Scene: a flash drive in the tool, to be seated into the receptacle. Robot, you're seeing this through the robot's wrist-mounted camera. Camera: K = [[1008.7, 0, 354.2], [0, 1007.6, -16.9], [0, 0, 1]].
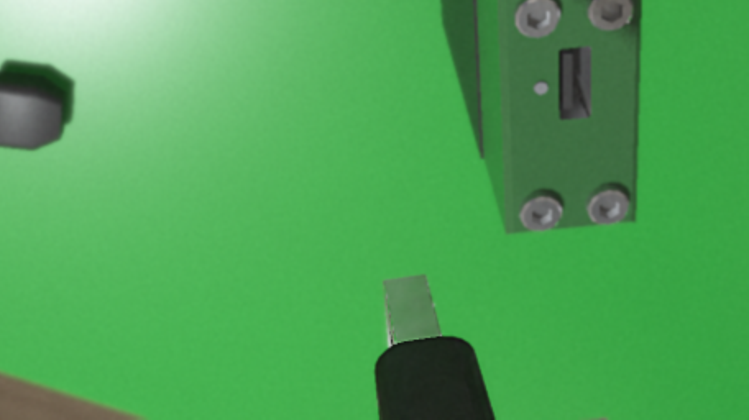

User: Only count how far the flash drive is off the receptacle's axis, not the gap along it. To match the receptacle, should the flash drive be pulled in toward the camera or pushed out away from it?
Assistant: Pushed out
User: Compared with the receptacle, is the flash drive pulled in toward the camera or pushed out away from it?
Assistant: Pulled in
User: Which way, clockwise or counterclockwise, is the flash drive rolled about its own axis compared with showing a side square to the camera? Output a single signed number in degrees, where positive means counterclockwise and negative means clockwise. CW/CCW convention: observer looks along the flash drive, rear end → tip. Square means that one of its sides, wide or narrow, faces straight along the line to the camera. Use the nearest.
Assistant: -6
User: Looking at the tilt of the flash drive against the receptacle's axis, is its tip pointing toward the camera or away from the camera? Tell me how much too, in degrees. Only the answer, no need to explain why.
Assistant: 2° toward
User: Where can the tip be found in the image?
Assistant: (407, 321)
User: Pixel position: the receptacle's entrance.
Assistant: (574, 83)
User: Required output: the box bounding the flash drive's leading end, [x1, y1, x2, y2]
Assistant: [381, 271, 432, 369]
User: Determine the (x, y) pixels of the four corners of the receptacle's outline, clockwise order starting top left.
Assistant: (558, 49), (591, 45), (590, 117), (558, 120)
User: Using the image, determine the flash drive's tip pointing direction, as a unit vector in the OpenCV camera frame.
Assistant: [-0.11, -0.39, 0.92]
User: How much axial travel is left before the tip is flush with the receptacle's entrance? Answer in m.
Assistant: 0.054 m
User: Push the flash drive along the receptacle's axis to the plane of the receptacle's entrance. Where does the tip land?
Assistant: (376, 76)
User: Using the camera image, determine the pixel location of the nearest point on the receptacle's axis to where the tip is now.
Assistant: (699, 328)
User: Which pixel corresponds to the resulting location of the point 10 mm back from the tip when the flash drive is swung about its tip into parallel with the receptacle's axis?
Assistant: (417, 395)
